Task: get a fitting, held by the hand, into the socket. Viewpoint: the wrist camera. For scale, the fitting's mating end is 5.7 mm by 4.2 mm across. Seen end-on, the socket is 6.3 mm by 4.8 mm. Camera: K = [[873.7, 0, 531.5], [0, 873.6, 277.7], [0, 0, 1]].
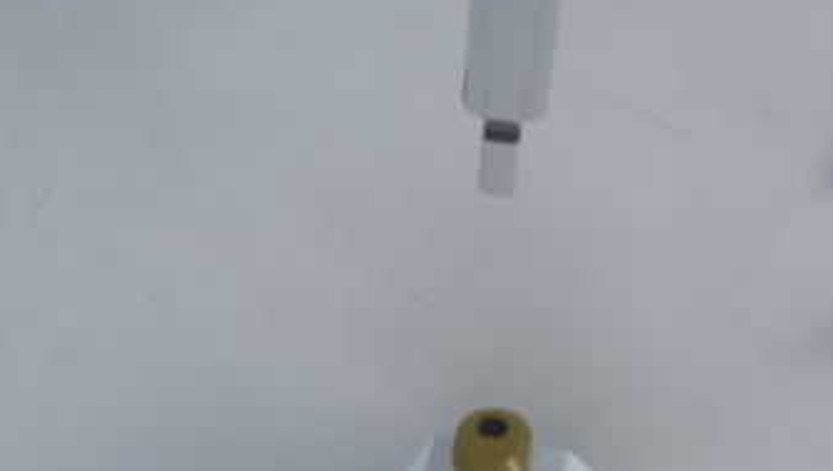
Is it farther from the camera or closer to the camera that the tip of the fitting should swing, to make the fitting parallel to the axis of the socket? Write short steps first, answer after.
If it were straight, the fitting would be seen about 50° from end-on
It's seen about 65° from end-on
Its rear end leans 65 - 50 = 15° farther from the camera, so its tip points closer to the camera
=> farther

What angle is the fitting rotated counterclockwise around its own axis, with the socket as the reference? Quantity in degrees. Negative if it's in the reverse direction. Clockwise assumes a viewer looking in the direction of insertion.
4

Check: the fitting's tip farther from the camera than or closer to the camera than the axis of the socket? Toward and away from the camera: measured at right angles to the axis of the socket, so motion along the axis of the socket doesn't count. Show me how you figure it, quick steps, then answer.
Tip at (496, 190), socket at (492, 427)
Gap along the axis ≈ 58.6 mm
Pushed straight in, it lands at (502, 411)
Its miss has a component of 16.0 px farther from the camera
Scale that way ≈ 4.08 px/mm
Offset = 16.0 / 4.08 = 3.9 mm
=> farther

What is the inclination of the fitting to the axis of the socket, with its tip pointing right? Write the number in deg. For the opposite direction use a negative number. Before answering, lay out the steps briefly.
Tip at (496, 190)
20 mm back along its center line: (508, 65)
If it were straight, that would be at (493, 80)
The difference has a component of 16.6 px right
At about 7.01 px/mm, that's 16.6 / 7.01 = 2.4 mm
Its rear end leans asin(2.4 / 20) = 7° that way, so its tip points left
=> -7
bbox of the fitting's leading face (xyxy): [478, 184, 514, 196]
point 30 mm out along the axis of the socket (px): (488, 329)
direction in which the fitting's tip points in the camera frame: [-0.11, 0.86, 0.50]
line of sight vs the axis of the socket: 35°
